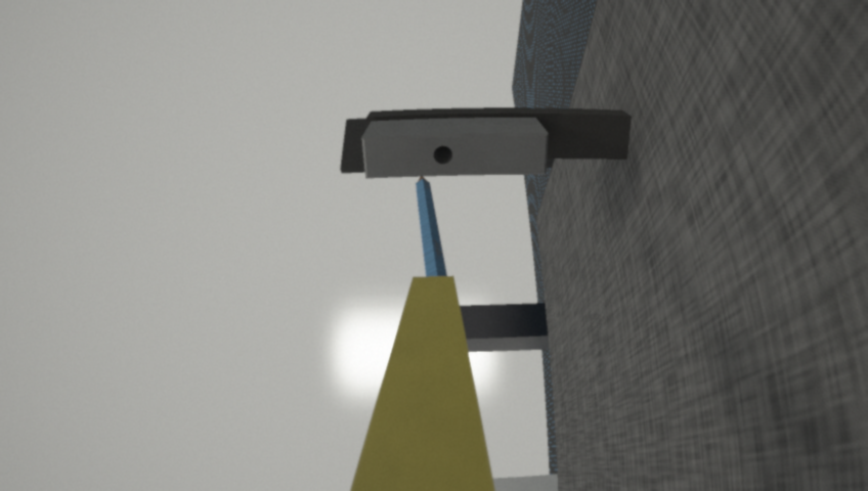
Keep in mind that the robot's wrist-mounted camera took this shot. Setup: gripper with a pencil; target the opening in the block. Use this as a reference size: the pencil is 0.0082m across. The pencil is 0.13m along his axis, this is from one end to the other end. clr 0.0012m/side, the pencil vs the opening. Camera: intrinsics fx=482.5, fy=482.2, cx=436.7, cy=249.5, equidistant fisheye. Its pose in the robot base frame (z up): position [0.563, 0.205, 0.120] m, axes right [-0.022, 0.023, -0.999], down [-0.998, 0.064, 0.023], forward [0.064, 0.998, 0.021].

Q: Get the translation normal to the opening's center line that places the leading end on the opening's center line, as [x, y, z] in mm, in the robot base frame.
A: [7.4, -4.7, -11.9]

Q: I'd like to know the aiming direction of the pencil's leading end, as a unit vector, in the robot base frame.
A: [0.54, 0.84, 0.09]

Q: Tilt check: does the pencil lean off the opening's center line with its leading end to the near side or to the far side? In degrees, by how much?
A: 0.1° to the near side

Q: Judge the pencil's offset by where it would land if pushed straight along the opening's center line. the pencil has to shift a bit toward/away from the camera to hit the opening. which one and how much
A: toward, 9.7 mm

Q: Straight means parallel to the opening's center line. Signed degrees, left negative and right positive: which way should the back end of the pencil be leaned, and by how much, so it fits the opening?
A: -5.1°

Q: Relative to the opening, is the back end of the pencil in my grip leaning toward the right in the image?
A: Yes

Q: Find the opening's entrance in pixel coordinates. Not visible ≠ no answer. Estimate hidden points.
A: [443, 155]

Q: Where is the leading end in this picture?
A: [421, 175]

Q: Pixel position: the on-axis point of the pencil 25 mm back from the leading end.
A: [424, 193]

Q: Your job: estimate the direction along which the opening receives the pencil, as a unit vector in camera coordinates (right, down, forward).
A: [0.01, -0.48, 0.88]

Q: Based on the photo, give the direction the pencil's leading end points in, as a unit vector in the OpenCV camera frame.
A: [-0.08, -0.48, 0.87]

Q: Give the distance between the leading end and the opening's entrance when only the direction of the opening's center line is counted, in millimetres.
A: 8.6

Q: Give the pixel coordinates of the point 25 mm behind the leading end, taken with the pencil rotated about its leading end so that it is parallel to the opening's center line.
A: [419, 193]

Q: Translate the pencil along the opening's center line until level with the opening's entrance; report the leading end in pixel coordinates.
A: [421, 170]

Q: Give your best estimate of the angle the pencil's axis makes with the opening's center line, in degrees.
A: 5.1
